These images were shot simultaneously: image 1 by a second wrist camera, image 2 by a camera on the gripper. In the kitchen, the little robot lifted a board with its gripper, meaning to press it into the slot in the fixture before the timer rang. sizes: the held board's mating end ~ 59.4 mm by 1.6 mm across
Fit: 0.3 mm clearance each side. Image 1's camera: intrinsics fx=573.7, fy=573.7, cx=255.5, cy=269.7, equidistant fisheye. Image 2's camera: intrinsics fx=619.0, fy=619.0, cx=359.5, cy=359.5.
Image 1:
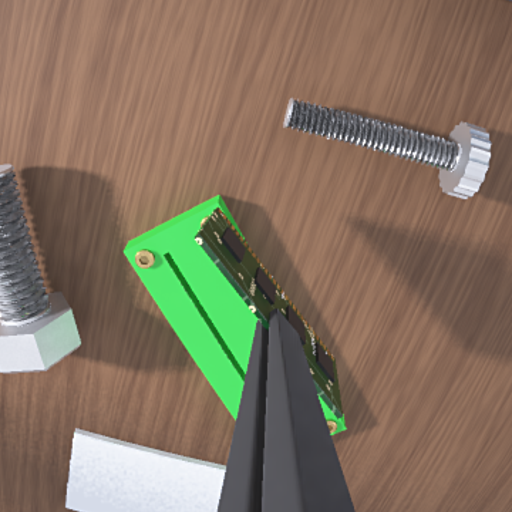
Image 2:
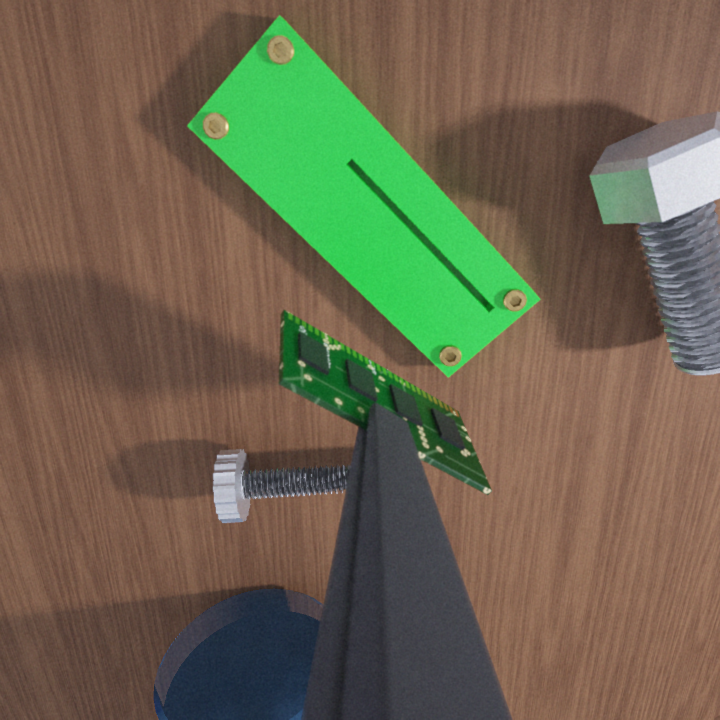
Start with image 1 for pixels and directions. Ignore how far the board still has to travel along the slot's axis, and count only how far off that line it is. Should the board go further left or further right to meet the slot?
left
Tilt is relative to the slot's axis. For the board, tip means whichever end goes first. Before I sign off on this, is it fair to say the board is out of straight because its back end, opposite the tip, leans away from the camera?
No
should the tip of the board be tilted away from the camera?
no
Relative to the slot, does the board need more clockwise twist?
Yes.
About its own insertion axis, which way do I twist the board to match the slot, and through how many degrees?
Clockwise, through 10 degrees.
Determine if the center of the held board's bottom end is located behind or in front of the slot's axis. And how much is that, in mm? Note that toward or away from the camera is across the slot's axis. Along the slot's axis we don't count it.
26 mm in front
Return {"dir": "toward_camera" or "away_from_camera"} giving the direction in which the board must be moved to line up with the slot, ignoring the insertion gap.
{"dir": "away_from_camera"}
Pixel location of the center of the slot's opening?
(210, 324)
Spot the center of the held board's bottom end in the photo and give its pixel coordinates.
(277, 286)
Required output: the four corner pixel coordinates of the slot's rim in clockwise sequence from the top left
(163, 256), (169, 253), (252, 384), (246, 386)
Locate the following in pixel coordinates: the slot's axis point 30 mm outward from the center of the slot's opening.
(203, 372)
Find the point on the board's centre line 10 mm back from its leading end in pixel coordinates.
(276, 298)
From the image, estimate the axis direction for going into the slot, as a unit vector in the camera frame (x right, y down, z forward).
[0.00, -0.41, 0.91]
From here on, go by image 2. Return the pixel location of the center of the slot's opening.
(423, 239)
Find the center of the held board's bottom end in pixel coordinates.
(374, 365)
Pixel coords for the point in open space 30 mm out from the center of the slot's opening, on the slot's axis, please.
(435, 268)
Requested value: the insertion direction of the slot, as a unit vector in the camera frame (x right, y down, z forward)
[0.00, -0.41, 0.91]
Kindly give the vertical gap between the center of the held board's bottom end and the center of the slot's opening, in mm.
20
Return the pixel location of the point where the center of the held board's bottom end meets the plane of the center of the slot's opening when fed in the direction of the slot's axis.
(373, 337)
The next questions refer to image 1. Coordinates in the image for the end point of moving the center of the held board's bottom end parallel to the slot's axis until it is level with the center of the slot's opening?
(275, 260)
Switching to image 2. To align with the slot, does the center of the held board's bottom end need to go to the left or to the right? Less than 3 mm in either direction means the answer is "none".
Right
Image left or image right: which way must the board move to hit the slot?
Image right
